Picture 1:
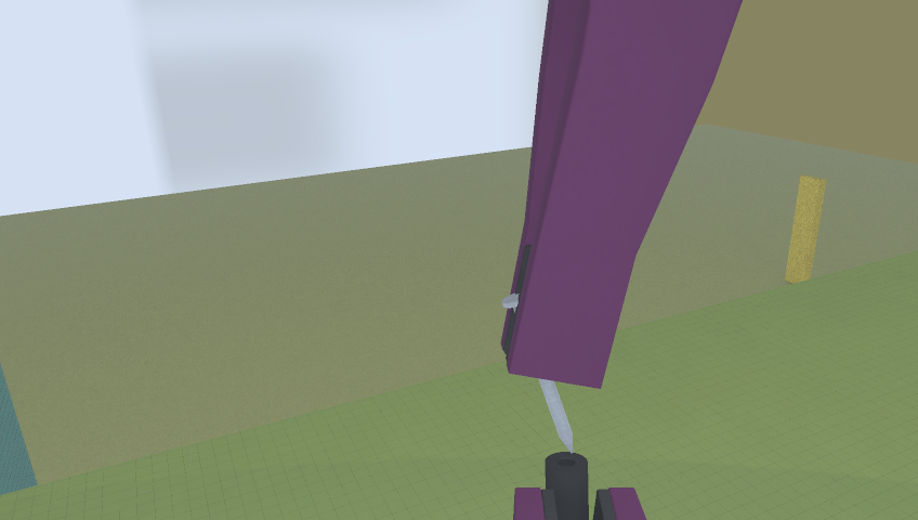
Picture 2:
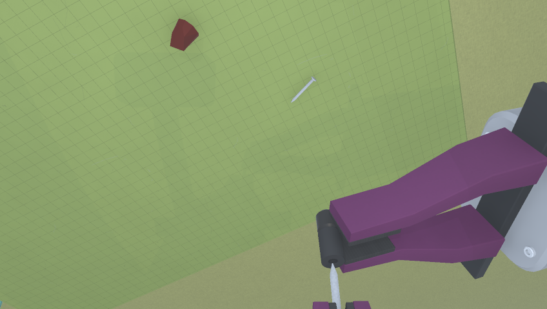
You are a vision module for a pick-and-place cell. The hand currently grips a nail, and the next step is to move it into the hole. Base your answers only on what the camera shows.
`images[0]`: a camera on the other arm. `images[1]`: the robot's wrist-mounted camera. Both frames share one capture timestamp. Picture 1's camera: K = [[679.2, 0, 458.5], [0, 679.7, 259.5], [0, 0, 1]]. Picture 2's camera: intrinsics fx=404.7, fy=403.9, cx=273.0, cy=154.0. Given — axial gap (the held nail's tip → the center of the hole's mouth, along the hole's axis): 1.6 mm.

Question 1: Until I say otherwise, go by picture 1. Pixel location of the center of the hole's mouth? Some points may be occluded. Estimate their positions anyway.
[566, 461]

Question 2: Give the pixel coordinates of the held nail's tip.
[572, 452]

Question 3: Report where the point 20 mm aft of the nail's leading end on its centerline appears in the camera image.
[541, 366]

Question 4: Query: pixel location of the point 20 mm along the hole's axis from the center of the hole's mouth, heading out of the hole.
[564, 369]

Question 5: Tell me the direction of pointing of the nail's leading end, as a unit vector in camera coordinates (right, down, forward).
[0.34, 0.92, 0.19]

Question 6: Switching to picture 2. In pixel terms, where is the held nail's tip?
[332, 263]

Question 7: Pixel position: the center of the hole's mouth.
[333, 261]

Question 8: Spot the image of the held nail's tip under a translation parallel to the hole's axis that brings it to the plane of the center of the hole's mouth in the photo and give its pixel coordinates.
[331, 259]

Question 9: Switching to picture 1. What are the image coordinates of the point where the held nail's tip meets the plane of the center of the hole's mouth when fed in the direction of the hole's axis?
[572, 460]

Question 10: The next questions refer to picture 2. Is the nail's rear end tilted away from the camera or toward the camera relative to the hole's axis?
Away

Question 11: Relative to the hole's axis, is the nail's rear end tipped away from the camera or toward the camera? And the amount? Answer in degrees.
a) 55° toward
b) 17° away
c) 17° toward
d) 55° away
b

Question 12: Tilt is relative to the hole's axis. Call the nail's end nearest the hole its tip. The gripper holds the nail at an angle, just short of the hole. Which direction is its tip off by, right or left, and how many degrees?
Right, 3 degrees

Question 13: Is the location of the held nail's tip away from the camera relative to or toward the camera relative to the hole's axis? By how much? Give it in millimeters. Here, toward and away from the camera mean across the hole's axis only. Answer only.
1.4 mm toward

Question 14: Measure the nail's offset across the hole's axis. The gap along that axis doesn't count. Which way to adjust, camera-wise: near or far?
Far.
